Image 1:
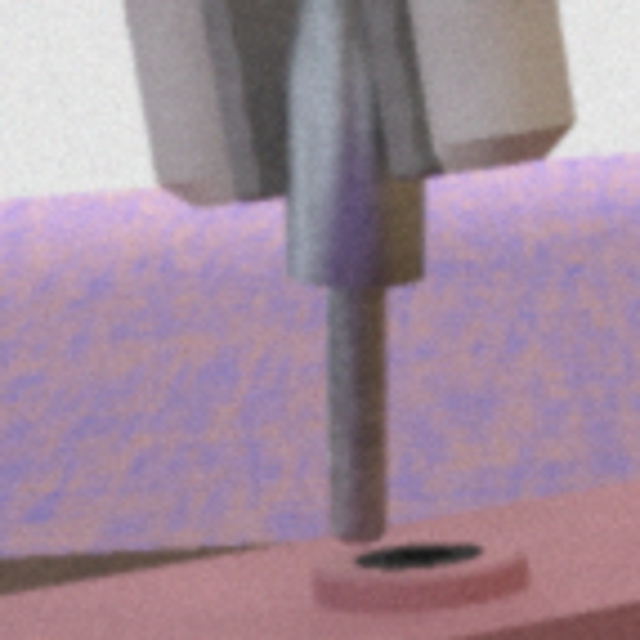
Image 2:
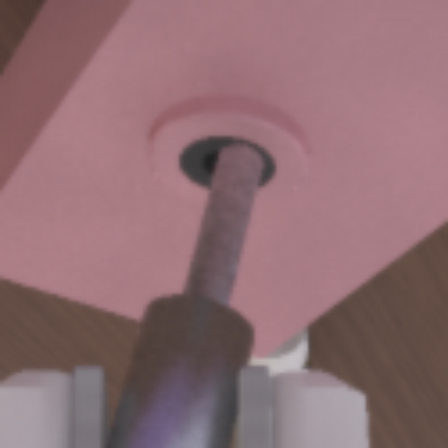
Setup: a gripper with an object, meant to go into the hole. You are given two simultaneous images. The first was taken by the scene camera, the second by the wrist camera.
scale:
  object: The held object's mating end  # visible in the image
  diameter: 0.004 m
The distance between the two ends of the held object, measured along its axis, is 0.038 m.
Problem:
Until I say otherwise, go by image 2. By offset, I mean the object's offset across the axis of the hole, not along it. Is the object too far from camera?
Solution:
No
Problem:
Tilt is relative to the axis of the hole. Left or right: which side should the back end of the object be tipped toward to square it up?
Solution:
Right
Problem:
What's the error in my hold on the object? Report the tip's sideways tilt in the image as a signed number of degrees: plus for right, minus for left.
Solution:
7°
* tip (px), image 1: [358, 538]
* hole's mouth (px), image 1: [418, 556]
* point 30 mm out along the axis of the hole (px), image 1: [376, 112]
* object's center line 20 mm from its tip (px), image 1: [355, 244]
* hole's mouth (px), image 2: [227, 165]
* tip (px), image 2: [242, 154]
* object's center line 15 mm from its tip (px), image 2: [206, 294]
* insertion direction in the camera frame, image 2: [0.10, -0.91, 0.39]
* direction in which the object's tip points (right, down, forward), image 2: [0.22, -0.89, 0.40]
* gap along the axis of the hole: 2 mm
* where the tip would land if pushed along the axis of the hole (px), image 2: [244, 134]
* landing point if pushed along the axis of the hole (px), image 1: [361, 570]
